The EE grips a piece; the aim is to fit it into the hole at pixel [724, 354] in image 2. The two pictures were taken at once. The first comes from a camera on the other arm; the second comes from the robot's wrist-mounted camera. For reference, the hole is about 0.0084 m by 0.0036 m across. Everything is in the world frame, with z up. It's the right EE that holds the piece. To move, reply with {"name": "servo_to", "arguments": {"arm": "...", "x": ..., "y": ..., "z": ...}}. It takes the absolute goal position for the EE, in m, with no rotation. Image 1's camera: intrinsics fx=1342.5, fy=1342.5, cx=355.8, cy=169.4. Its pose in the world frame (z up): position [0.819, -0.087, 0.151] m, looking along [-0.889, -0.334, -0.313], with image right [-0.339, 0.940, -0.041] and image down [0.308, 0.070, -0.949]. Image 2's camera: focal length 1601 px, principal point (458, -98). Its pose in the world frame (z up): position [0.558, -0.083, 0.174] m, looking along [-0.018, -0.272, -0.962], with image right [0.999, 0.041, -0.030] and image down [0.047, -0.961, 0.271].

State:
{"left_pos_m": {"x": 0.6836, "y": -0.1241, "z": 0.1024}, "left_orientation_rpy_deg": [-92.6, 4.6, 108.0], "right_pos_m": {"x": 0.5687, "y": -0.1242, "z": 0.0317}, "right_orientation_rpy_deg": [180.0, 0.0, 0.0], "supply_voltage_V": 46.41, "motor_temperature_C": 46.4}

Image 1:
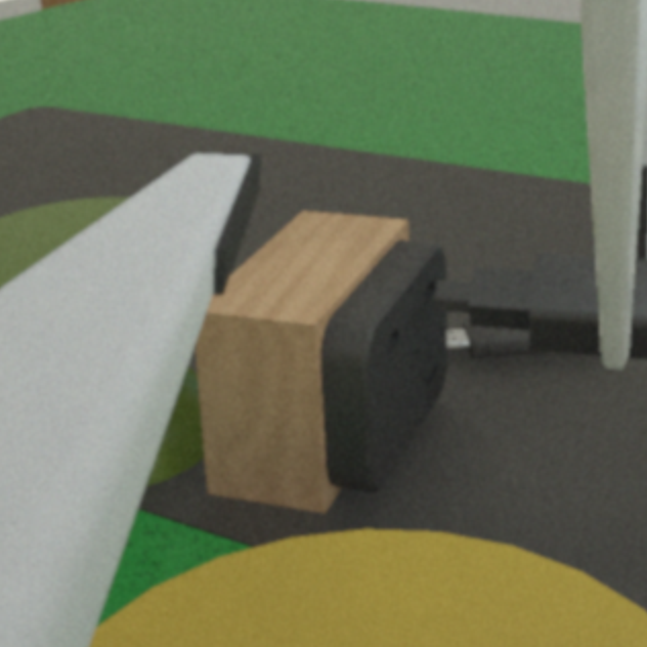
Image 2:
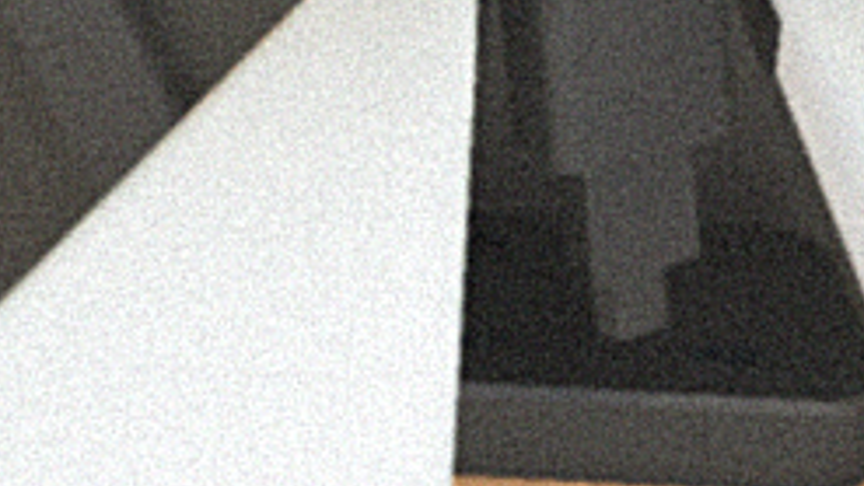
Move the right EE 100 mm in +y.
{"name": "servo_to", "arguments": {"arm": "right", "x": 0.5687, "y": -0.0242, "z": 0.0317}}

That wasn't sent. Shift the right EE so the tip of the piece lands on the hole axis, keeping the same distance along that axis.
{"name": "servo_to", "arguments": {"arm": "right", "x": 0.5784, "y": -0.1242, "z": 0.0246}}

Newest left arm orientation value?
[-92.6, 4.6, 108.0]
